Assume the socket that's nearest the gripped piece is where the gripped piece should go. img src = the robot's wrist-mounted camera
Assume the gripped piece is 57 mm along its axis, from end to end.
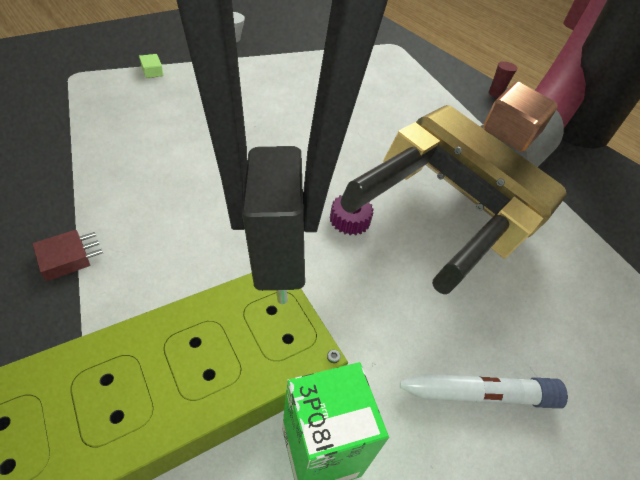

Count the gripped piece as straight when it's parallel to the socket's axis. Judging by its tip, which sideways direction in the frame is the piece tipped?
Right
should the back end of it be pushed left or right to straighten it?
right
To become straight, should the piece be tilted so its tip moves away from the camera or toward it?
It should be tilted so its tip moves away from the camera.
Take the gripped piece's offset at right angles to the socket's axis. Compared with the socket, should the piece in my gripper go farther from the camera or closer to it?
It should go farther from the camera.
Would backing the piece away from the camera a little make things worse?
No
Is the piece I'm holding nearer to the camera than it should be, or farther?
It's nearer than it should be.
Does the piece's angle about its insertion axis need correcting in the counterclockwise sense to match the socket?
Yes.
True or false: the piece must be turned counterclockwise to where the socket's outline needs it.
True
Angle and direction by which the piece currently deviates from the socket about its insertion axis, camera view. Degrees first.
28° clockwise
